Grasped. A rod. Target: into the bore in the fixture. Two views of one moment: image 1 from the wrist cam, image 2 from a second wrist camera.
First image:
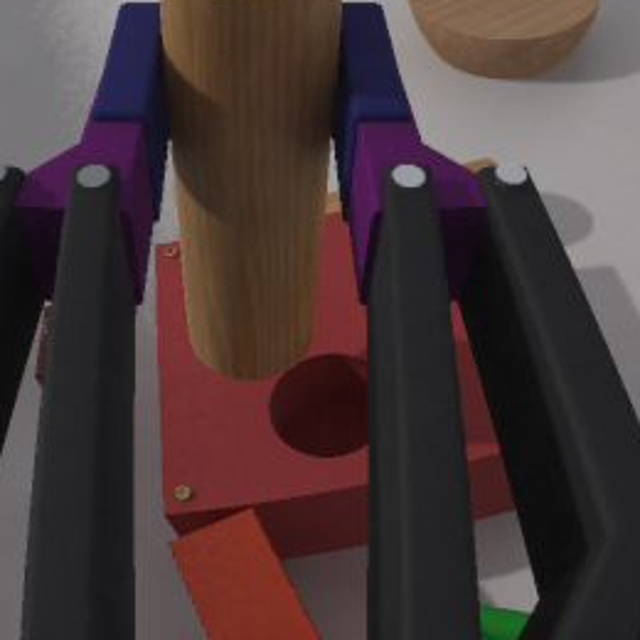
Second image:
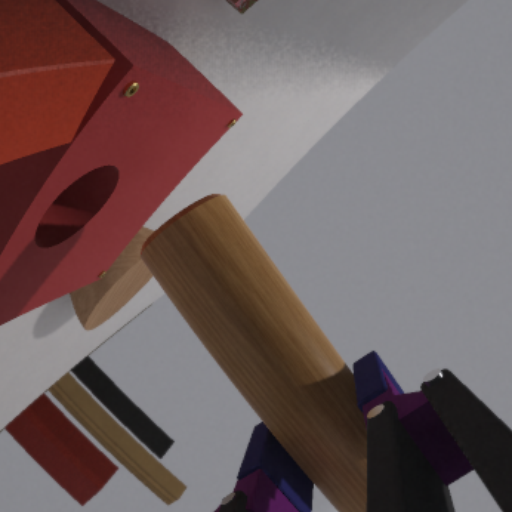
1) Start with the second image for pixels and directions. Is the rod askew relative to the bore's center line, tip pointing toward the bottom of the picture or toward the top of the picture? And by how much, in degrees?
up, 8°
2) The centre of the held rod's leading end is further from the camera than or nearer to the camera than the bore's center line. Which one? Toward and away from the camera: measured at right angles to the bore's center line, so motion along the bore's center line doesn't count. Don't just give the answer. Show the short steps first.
The second image: tip at [180, 221], bore at [77, 207]
The first image: tip at [251, 332], bore at [329, 403]
Let g be the gap along the axis, d the offset away from the second image's camera, and s the offset downward in the second image
s ≈ -19.6 mm
In the second image it looks 24.1 mm out along the axis: 0.93 g + 0.37 d + 0.03 s = 24.1
In the first image it looks 21.5 mm out along the axis: 0.49 g + 0.8 d - 0.33 s = 21.5
Solving: g = 25.2 mm, d = 3.3 mm
Answer: further
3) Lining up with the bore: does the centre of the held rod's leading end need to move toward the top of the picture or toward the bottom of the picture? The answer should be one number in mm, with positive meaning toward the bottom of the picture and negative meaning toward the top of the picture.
19.6
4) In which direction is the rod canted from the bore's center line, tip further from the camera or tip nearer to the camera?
nearer
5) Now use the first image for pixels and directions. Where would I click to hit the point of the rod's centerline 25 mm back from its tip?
[251, 272]
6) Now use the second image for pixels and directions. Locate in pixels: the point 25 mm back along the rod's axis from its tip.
[227, 288]
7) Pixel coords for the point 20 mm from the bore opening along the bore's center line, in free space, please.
[119, 253]
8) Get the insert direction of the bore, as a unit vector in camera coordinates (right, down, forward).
[-0.69, -0.71, -0.16]
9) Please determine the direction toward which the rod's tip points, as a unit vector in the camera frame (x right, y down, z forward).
[-0.57, -0.80, -0.18]
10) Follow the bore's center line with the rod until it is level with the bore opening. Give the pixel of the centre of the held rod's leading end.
[126, 165]
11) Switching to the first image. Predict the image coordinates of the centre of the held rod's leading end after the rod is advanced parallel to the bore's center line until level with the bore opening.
[264, 382]
